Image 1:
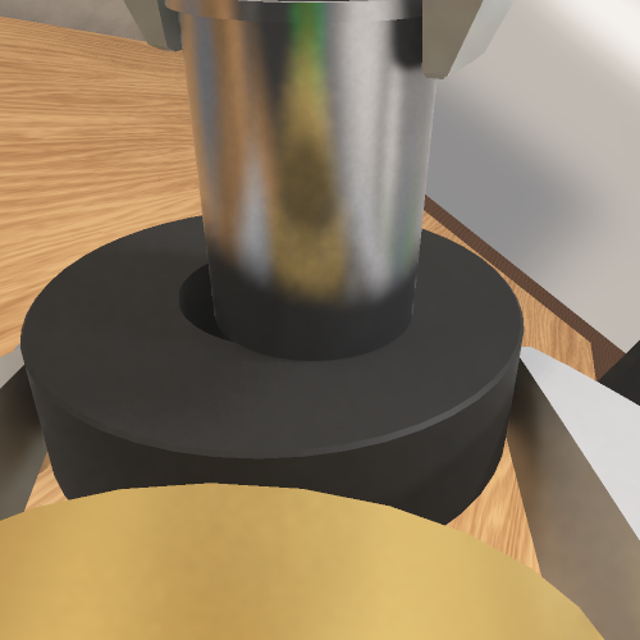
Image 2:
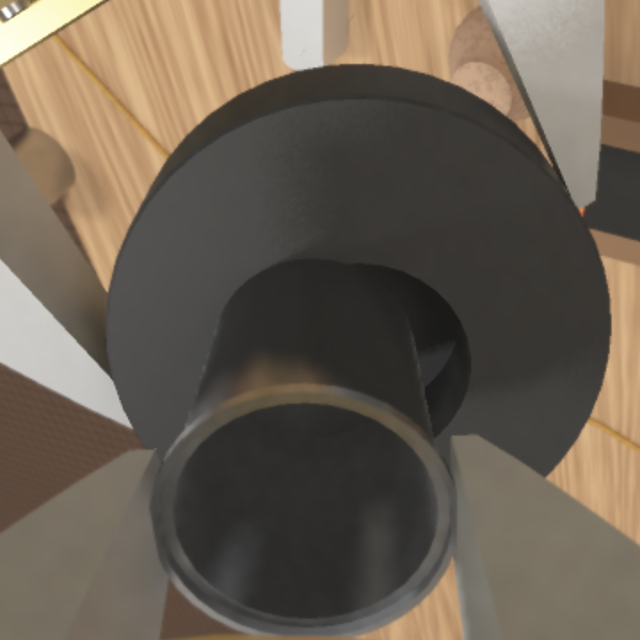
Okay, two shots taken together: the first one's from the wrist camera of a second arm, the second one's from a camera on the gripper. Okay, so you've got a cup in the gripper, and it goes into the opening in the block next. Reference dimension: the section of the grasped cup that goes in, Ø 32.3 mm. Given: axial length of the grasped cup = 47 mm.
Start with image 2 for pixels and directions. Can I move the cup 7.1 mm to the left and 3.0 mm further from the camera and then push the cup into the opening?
No. That move goes the wrong way. Shift the cup 7.1 mm to the right and 3.0 mm further from the camera. Then push it straight in.
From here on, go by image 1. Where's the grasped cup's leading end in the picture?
(314, 306)
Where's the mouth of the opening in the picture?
(287, 290)
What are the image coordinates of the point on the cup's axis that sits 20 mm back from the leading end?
(313, 189)
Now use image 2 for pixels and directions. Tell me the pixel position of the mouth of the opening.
(358, 370)
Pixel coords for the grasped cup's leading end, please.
(314, 353)
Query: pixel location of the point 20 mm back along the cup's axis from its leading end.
(311, 415)
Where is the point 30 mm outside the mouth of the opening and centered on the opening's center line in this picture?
(361, 470)
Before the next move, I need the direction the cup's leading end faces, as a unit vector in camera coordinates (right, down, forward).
[-0.04, -0.54, 0.84]
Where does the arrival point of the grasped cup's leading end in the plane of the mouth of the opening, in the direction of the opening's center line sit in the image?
(314, 353)
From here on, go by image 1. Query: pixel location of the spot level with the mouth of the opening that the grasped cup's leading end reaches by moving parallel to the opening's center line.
(314, 307)
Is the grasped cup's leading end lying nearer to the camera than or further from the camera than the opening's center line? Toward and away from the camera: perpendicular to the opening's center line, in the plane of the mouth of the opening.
Nearer
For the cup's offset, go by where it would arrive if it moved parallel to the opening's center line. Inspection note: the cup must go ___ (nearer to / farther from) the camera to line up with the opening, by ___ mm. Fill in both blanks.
Farther from, 6.3 mm
